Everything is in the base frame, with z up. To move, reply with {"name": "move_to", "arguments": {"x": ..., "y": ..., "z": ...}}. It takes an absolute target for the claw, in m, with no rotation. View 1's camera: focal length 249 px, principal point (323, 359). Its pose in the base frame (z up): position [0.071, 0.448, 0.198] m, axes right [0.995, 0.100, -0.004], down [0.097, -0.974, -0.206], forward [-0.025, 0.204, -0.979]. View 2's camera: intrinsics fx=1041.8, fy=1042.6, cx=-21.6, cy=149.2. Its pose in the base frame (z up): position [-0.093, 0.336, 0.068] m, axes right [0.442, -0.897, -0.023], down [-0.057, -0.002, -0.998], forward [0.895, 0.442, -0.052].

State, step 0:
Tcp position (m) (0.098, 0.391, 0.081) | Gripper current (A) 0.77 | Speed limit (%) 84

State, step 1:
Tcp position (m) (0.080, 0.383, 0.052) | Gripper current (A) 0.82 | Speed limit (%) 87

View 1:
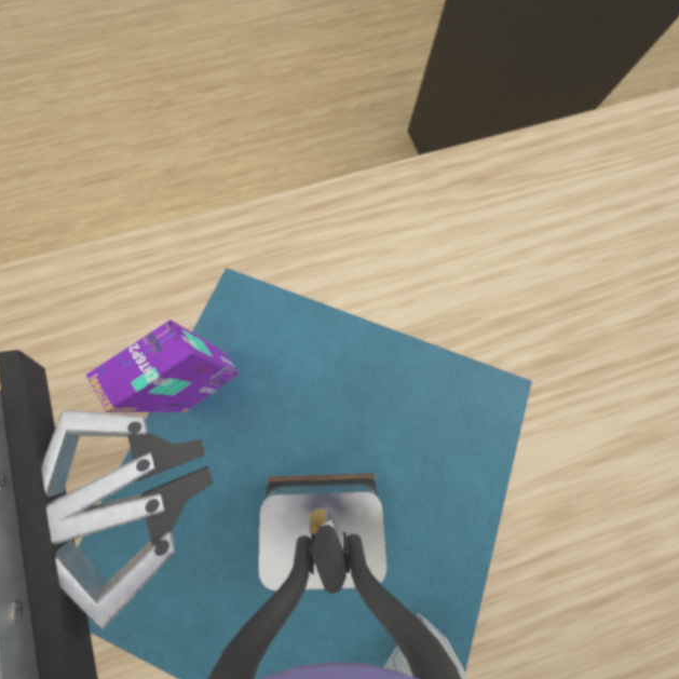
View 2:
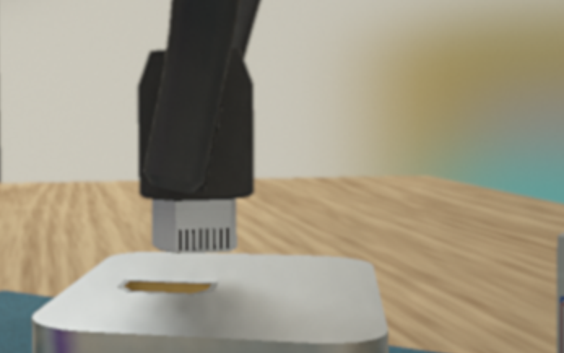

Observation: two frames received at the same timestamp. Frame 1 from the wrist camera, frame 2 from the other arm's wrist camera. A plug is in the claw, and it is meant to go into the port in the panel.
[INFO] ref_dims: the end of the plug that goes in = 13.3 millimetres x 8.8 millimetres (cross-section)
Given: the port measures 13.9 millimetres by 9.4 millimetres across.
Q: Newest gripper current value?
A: 0.82 A
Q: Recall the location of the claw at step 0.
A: (0.098, 0.391, 0.081)
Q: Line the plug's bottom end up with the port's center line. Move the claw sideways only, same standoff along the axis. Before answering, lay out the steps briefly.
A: Now at (0.080, 0.383, 0.052)
Move by (-0.006, 0.004, 0.000)
x: 0.080 - 0.006 = 0.074
y: 0.383 + 0.004 = 0.387
z: 0.052 + 0.000 = 0.052
=> {"name": "move_to", "arguments": {"x": 0.074, "y": 0.387, "z": 0.052}}
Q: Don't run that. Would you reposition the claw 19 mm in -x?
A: {"name": "move_to", "arguments": {"x": 0.061, "y": 0.383, "z": 0.052}}
